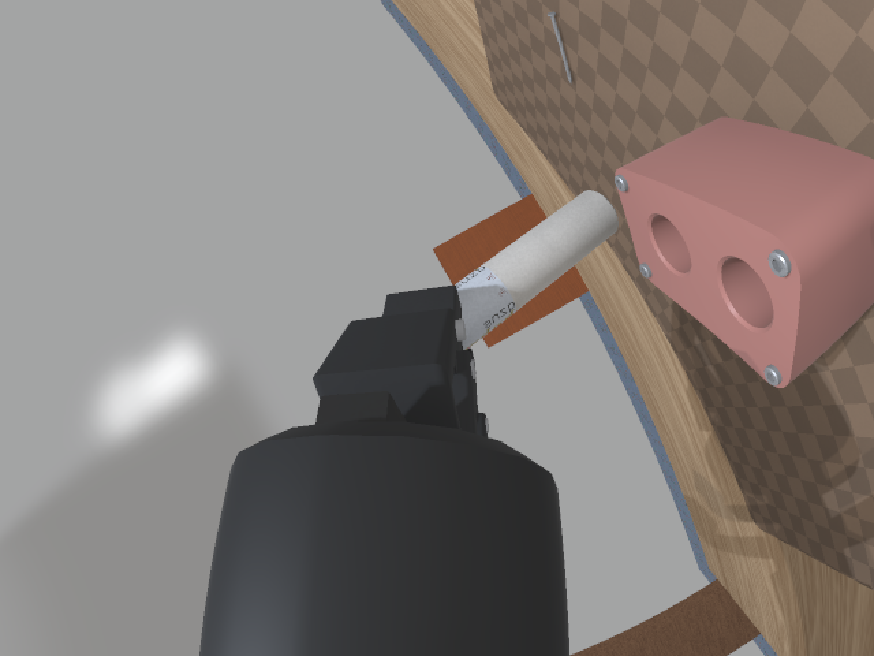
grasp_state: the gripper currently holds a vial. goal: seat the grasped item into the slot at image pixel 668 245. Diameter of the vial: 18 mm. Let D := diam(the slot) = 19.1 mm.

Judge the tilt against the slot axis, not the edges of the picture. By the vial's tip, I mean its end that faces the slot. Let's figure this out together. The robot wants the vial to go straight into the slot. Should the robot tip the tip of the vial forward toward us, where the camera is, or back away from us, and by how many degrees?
Forward toward us, 13 degrees.

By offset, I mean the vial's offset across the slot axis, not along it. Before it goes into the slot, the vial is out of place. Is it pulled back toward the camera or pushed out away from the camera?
Pushed out

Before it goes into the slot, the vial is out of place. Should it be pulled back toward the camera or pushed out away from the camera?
Pulled back

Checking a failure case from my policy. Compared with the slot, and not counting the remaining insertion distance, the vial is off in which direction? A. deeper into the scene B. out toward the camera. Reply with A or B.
A

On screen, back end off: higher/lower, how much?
Lower, 8°

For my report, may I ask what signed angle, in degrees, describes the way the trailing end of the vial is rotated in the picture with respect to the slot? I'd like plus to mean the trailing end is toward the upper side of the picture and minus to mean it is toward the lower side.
-8°

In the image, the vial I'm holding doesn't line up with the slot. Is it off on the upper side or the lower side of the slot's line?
upper
